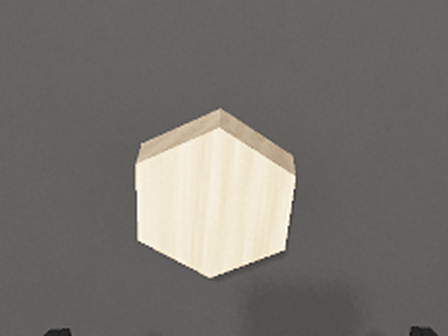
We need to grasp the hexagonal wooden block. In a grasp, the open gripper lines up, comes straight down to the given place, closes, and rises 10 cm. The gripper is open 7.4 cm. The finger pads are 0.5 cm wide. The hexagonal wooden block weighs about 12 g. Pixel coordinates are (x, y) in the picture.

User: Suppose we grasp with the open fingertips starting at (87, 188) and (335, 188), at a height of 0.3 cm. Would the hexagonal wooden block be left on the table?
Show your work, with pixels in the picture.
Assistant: Way in: clear.
The fingers overlap it by 1.0 cm from their tips.
Width at the pads: 4.3 cm
Once gripped, the pads press on it about 5° from head-on.
Weight: about 12 g
Center of mass: (215, 198), 0.1 cm horizontally from the middle of where it's gripped
The pads can hold that.
Answer: No.
